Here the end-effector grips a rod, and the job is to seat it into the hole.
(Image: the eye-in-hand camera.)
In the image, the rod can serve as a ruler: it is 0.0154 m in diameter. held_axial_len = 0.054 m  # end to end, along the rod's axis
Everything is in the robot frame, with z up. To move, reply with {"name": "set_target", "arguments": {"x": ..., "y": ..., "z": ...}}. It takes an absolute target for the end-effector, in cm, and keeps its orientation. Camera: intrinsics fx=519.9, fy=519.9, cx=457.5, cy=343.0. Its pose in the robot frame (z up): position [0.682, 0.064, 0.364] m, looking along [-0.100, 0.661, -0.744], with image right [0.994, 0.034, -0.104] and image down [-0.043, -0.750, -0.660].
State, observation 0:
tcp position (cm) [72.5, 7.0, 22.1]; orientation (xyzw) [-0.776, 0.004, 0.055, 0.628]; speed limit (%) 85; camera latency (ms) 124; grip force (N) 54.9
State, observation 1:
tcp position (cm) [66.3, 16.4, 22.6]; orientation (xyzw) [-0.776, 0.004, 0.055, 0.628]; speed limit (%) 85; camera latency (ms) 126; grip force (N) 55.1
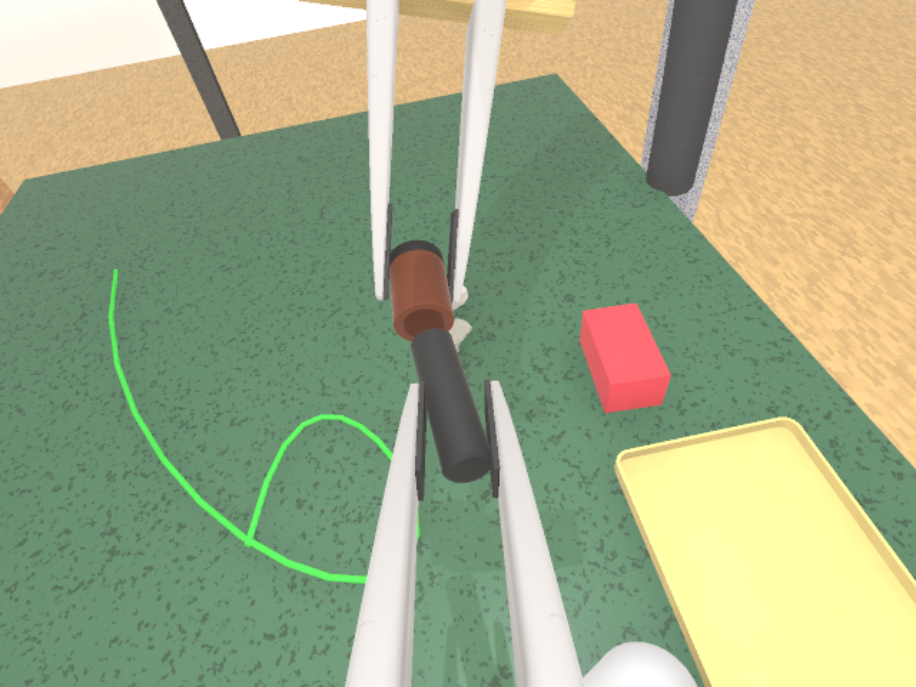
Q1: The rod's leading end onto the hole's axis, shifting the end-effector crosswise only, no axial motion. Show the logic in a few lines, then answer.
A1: Now at [66.3, 16.4, 22.6]
Move by [-0.2, 0.0, 0.1]
x: 66.3 - 0.2 = 66.1
y: 16.4 + 0.0 = 16.4
z: 22.6 + 0.1 = 22.7
So: {"name": "set_target", "arguments": {"x": 66.1, "y": 16.4, "z": 22.7}}
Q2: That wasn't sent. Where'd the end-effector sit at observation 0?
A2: [72.5, 7.0, 22.1]
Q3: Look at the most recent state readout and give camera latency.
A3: 126 ms
